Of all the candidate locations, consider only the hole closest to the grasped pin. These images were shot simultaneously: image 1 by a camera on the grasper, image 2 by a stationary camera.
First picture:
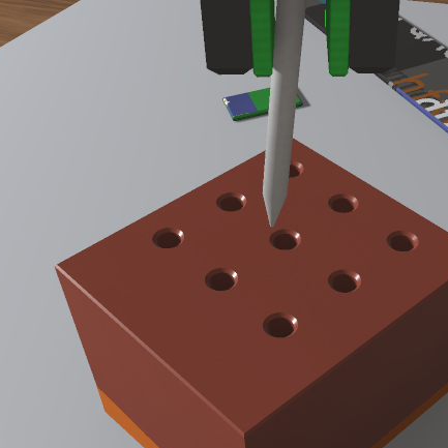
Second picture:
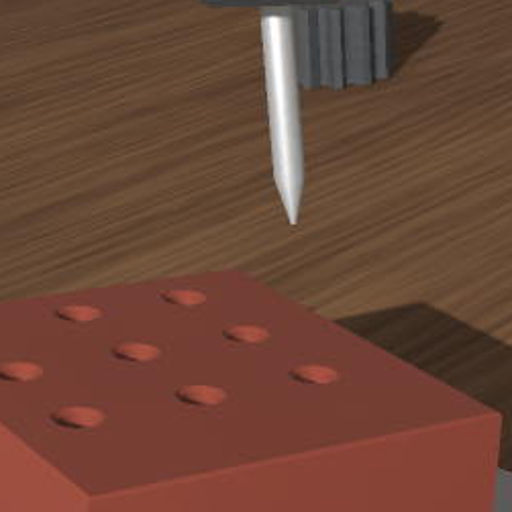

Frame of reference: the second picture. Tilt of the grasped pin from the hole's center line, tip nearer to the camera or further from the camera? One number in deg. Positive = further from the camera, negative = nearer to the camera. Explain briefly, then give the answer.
If it were straight, the grasped pin would be seen about 74° from end-on
It's seen about 82° from end-on
Its tail end leans 82 - 74 = 8° further from the camera, so its tip points nearer to the camera
=> -8
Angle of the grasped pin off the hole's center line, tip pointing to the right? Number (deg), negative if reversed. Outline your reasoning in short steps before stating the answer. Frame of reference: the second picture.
Tip at (293, 224)
20 mm back along its center line: (278, 40)
If it were straight, that would be at (303, 43)
The difference has a component of 25.4 px to the left
At about 9.38 px/mm, that's 25.4 / 9.38 = 2.7 mm
Its tail end leans asin(2.7 / 20) = 8° that way, so its tip points to the right
=> +8
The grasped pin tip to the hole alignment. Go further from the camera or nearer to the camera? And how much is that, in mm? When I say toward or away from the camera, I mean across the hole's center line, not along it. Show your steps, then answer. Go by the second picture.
The second picture: tip at (293, 224), hole at (313, 374)
The first picture: tip at (271, 226), hole at (280, 325)
Let g be the gap along the axis, d the offset away from the second picture's camera, and s the offset to the right in the second picture
s ≈ -3.2 mm
In the second picture it looks 16.3 mm out along the axis: 0.93 g + 0.35 d = 16.3
In the first picture it looks -0.6 mm across the axis (right is positive): 0.99 d + 0.12 s = -0.6
Solving: g = 17.6 mm, d = -0.2 mm
=> Further, 0.2 mm
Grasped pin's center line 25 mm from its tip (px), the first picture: (287, 46)
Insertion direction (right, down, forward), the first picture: [0.00, 0.61, 0.79]
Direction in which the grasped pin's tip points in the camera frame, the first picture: [-0.11, 0.73, 0.68]
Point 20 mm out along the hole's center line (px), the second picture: (324, 203)
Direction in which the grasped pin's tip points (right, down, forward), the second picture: [0.08, 0.98, 0.21]
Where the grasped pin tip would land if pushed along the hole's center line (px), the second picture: (285, 373)
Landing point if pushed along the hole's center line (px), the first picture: (275, 311)
